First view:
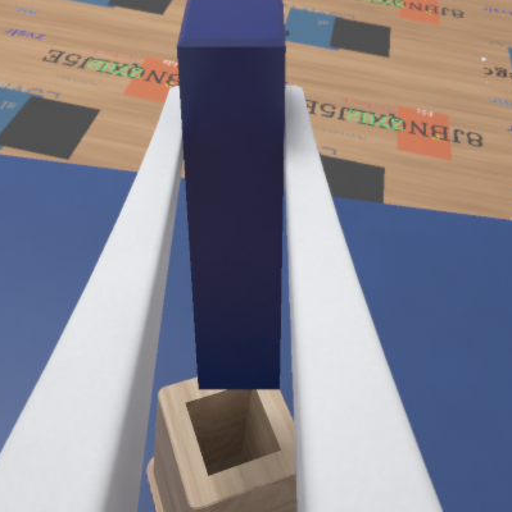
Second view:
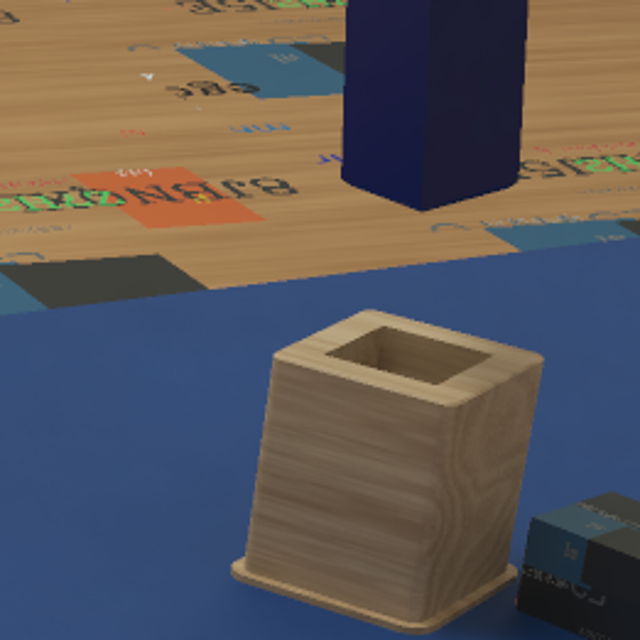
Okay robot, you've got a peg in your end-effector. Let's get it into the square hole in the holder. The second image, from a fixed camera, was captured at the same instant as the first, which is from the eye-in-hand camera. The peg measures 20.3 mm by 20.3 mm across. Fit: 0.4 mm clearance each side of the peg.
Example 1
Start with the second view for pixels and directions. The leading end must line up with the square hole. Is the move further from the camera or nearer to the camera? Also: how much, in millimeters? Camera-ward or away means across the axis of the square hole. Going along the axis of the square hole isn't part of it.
0.4 mm nearer
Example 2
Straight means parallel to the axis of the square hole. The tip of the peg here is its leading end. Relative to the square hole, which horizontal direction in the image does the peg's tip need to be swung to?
Left
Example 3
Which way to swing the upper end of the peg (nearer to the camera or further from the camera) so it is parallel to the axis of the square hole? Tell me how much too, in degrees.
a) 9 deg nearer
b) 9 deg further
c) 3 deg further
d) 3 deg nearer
c
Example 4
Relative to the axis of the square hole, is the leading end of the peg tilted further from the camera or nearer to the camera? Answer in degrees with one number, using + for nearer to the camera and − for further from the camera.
-3
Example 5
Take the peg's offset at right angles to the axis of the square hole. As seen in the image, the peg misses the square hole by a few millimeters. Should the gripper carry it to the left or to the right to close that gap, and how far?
To the right, 1.2 mm
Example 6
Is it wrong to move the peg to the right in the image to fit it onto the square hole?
No
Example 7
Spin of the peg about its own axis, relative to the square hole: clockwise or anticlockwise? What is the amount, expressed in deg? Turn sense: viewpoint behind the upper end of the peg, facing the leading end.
22 deg clockwise
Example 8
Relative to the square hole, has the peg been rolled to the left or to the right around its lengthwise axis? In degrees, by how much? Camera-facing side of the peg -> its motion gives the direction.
22 deg left
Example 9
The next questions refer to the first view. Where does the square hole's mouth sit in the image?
[232, 426]
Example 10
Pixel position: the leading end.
[240, 357]
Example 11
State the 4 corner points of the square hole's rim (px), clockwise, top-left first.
[185, 402], [253, 381], [281, 450], [208, 476]
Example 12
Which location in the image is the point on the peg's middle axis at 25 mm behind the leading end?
[238, 289]
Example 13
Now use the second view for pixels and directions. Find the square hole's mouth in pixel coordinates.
[409, 354]
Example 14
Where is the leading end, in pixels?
[428, 187]
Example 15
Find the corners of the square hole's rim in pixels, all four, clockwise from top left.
[323, 354], [383, 325], [495, 355], [436, 385]
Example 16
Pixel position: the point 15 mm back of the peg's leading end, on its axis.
[432, 99]
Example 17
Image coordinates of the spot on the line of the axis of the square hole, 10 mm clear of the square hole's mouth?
[418, 298]
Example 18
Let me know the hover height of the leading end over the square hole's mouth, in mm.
29.1
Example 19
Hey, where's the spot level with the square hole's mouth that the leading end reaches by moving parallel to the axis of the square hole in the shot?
[402, 353]
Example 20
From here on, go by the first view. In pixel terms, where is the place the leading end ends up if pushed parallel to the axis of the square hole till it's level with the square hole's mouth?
[230, 421]
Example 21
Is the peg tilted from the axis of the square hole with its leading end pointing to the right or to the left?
Right
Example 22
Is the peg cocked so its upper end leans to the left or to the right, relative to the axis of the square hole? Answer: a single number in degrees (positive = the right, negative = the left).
-7
